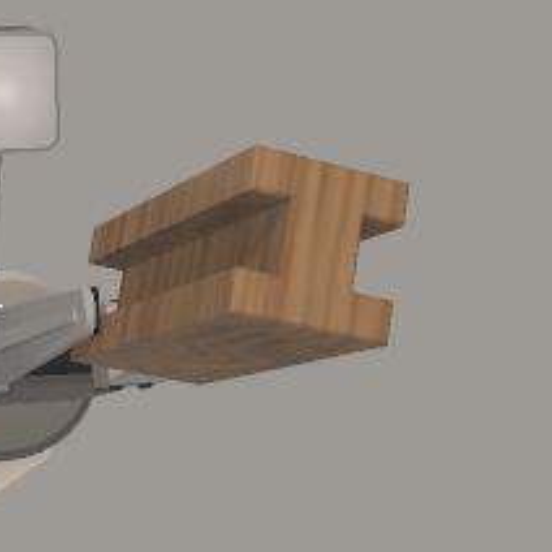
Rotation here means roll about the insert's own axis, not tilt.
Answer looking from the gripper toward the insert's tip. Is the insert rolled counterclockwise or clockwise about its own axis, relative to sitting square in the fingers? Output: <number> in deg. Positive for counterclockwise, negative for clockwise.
+13
